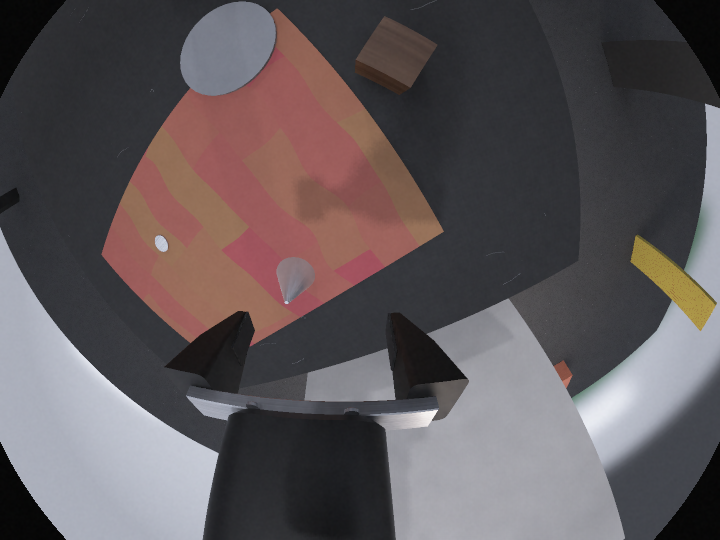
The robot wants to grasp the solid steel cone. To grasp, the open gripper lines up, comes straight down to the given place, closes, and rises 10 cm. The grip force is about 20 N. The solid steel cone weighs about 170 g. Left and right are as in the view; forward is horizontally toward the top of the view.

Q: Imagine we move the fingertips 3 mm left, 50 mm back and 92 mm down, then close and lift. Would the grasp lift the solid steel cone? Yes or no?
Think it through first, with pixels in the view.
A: Open fingertips: [292, 291] and [367, 291]
Their height above the table: 29 mm
Way in: a finger hits the solid steel cone at [288, 303].
Answer: No

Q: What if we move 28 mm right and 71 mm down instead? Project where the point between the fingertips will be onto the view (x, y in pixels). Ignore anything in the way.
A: [365, 253]

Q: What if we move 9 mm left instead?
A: [298, 323]
